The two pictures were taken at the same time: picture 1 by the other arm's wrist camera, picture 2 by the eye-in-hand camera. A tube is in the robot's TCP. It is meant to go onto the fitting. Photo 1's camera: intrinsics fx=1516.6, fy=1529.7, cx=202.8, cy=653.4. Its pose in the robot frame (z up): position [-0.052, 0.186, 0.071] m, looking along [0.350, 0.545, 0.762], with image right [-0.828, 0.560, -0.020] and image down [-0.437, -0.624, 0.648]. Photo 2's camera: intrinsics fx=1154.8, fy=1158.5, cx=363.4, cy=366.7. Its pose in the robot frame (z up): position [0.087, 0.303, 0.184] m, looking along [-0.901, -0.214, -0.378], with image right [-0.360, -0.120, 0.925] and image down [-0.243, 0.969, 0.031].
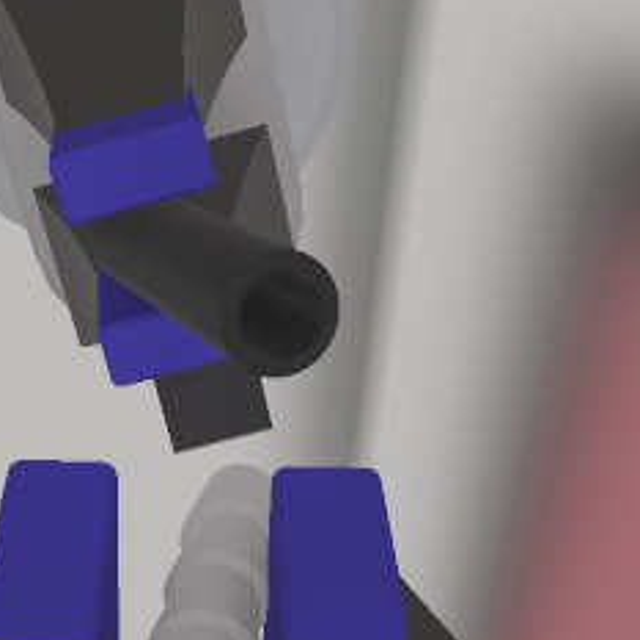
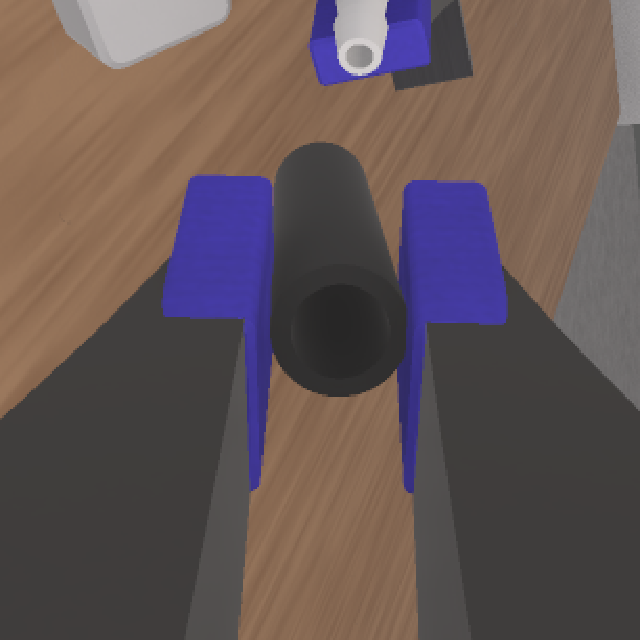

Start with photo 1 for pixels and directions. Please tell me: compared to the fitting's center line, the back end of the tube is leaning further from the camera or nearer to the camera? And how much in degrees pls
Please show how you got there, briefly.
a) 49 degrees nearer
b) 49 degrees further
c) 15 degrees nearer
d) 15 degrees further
Leading end at (281, 315)
30 mm back along its center line: (164, 250)
If it were straight, that would be at (315, 184)
The difference has a component of 87.4 px further from the camera
At about 11.29 px/mm, that's 87.4 / 11.29 = 7.7 mm
Its back end leans asin(7.7 / 30) = 15° that way, so its leading end points nearer to the camera
So: d

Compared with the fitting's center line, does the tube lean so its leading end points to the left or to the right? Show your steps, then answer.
Leading end at (281, 315)
30 mm back along its center line: (164, 250)
If it were straight, that would be at (315, 184)
The difference has a component of 130.6 px to the left
At about 11.42 px/mm, that's 130.6 / 11.42 = 11.4 mm
Its back end leans asin(11.4 / 30) = 22° that way, so its leading end points to the right
So: Right

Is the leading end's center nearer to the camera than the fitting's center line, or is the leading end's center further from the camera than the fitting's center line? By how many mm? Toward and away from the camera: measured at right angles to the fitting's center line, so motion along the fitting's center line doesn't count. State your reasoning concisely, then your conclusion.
Photo 1: leading end at (281, 315), fitting at (241, 498)
Photo 2: leading end at (320, 187), fitting at (359, 56)
Let g be the gap along the axis, d the offset away from photo 1's camera, and s the offset to the right in photo 1
s ≈ -0.3 mm
In photo 1 it looks 13.1 mm out along the axis: 0.49 g - 0.87 d = 13.1
In photo 2 it looks -3.4 mm across the axis (right is positive): 0.9 d + 0.44 s = -3.4
Solving: g = 20.3 mm, d = -3.6 mm
So: Nearer, 3.6 mm
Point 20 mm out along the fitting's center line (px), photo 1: (274, 365)
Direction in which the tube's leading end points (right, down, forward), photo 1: [0.30, 0.38, -0.87]
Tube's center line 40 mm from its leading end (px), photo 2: (339, 327)
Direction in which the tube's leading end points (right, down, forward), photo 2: [-0.07, -0.37, 0.93]
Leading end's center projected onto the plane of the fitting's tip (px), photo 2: (328, 65)
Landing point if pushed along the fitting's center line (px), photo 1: (249, 445)

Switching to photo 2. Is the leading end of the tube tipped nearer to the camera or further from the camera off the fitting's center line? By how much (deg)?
Further, 27 degrees

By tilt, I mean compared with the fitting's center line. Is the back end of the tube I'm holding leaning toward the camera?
Yes.

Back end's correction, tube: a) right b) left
b

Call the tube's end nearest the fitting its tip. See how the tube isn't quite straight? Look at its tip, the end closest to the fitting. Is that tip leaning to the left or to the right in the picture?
Left
